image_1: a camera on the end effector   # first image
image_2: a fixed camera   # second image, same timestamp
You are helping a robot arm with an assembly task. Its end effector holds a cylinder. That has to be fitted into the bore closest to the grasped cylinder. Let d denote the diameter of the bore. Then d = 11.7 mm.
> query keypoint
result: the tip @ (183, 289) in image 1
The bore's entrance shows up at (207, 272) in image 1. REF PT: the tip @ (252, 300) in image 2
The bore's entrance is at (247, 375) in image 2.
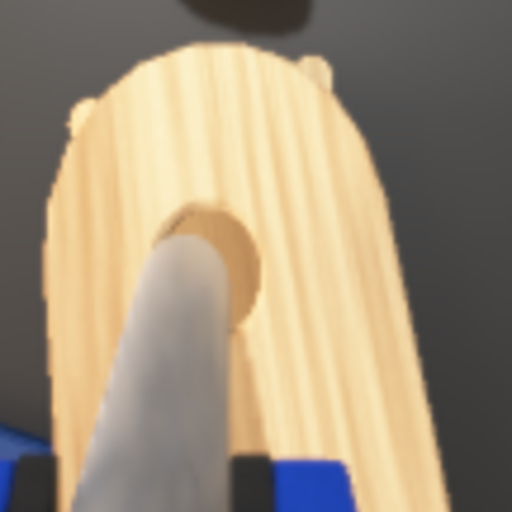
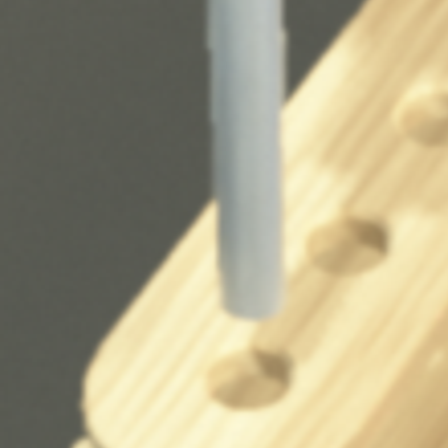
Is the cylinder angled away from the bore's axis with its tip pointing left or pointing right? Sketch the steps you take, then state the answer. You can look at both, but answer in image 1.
Tip at (183, 289)
50 mm back along its center line: (153, 502)
If it were straight, that would be at (106, 345)
The difference has a component of 51.9 px right
At about 16.52 px/mm, that's 51.9 / 16.52 = 3.1 mm
Its tail end leans asin(3.1 / 50) = 4° that way, so its tip points left
Answer: left
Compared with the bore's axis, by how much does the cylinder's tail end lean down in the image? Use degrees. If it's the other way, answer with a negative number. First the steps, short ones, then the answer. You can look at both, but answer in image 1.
Tip at (183, 289)
50 mm back along its center line: (153, 502)
If it were straight, that would be at (106, 345)
The difference has a component of 158.5 px down in the image
At about 21.82 px/mm, that's 158.5 / 21.82 = 7.3 mm
Its tail end leans asin(7.3 / 50) = 8° that way, so its tip points up in the image
Answer: +8
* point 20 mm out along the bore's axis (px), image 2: (238, 268)
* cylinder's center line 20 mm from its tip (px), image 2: (249, 175)
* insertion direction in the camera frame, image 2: [0.09, 0.71, 0.70]
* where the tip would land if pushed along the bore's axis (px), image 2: (258, 376)
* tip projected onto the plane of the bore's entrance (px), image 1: (196, 280)
